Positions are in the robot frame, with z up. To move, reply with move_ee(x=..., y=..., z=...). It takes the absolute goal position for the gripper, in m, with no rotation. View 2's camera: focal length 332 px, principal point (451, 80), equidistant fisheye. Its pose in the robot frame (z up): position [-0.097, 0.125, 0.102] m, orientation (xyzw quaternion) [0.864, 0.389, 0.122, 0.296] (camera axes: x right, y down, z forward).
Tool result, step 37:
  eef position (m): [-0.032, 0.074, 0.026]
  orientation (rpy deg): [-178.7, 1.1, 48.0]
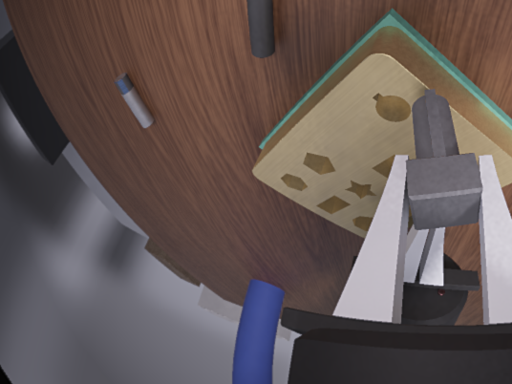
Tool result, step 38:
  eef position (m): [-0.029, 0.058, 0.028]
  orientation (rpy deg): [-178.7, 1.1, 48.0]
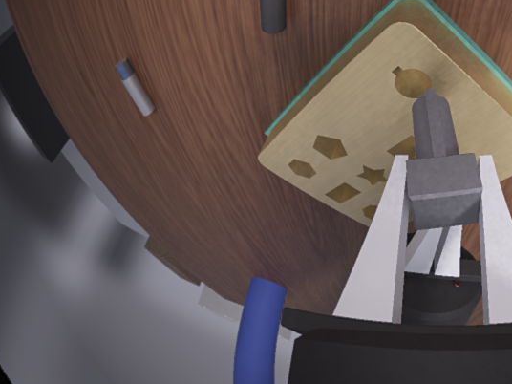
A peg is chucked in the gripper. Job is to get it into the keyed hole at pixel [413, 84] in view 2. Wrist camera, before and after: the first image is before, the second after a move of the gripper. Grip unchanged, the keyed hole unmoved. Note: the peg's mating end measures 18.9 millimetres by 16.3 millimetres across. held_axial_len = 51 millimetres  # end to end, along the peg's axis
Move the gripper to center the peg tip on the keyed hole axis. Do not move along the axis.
move_ee(x=-0.040, y=0.057, z=0.028)

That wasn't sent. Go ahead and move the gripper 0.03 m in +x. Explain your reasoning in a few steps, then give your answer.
Now at [-0.029, 0.058, 0.028]
Move by [0.030, 0.000, 0.000]
x: -0.029 + 0.030 = 0.001
y: 0.058 + 0.000 = 0.058
z: 0.028 + 0.000 = 0.028
Final answer: move_ee(x=0.001, y=0.058, z=0.028)

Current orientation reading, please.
[-178.7, 1.1, 48.0]
